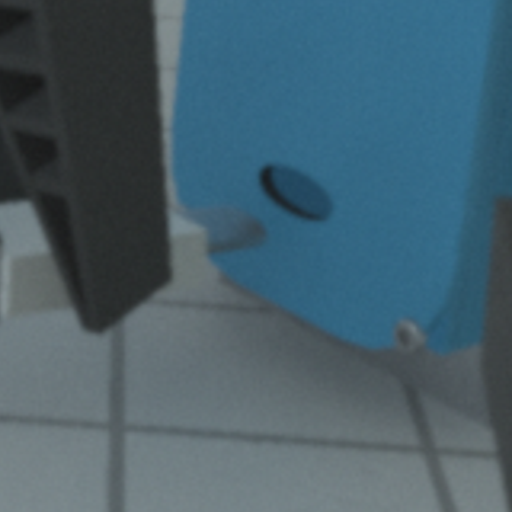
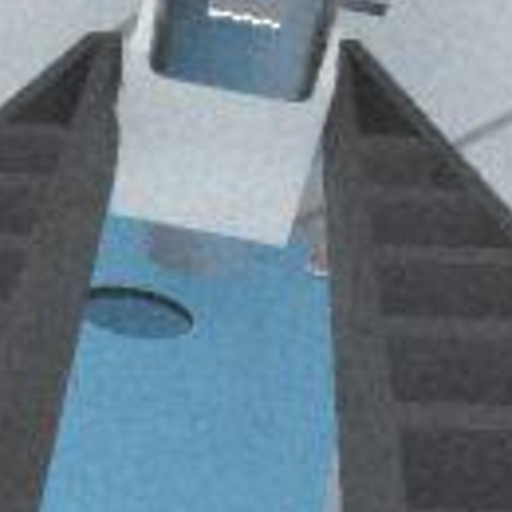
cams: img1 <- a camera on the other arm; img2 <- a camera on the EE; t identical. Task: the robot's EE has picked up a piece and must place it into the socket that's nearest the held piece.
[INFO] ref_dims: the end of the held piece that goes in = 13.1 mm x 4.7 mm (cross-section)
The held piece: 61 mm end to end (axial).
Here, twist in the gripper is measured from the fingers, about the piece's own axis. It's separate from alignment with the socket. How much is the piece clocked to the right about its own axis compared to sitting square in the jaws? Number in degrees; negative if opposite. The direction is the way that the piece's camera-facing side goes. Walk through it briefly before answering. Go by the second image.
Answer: Across its leading end, its midline runs from (144, 250) to (238, 269)
Square in the fingers, that would run from (143, 254) to (239, 264)
So it's rolled about 6° to the left
So: -6
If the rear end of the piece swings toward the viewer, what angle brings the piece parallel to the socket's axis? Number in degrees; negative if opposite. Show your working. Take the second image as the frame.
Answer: Leading end at (191, 259)
30 mm back along its center line: (222, 115)
If it were straight, that would be at (190, 105)
The difference has a component of 9.7 px toward the viewer
At about 7.32 px/mm, that's 9.7 / 7.32 = 1.3 mm
Its rear end leans asin(1.3 / 30) = 2° that way, so its leading end points away from the viewer
So: -2
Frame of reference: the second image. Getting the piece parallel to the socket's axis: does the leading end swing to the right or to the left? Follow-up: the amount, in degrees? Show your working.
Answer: Leading end at (191, 259)
30 mm back along its center line: (222, 115)
If it were straight, that would be at (190, 105)
The difference has a component of 30.6 px to the right
At about 9.3 px/mm, that's 30.6 / 9.3 = 3.3 mm
Its rear end leans asin(3.3 / 30) = 6° that way, so its leading end points to the left
So: right, 6 degrees
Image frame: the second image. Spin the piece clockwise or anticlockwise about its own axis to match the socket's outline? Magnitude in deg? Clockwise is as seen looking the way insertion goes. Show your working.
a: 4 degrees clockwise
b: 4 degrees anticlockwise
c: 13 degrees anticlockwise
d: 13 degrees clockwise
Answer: Across its leading end, its midline runs from (144, 250) to (238, 269)
Matched to the socket, that would run from (144, 247) to (238, 272)
So it's rolled about 4° anticlockwise
So: a
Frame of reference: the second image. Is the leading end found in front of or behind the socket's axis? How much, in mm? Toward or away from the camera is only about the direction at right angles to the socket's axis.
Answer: behind, 4.4 mm
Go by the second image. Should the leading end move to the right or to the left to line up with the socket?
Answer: left
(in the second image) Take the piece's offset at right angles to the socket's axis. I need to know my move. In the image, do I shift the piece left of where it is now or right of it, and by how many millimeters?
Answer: Left of it, 7.4 mm
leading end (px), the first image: (241, 225)
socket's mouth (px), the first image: (295, 192)
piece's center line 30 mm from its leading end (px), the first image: (56, 251)
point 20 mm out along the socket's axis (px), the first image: (186, 215)
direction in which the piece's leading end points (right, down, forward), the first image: [0.81, -0.05, 0.58]
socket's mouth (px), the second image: (133, 312)
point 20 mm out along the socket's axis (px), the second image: (127, 218)
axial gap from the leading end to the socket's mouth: 3.9 mm
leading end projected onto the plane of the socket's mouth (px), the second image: (191, 276)
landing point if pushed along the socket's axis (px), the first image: (261, 220)
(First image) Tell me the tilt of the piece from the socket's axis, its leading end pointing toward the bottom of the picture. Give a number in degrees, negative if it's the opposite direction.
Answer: 4
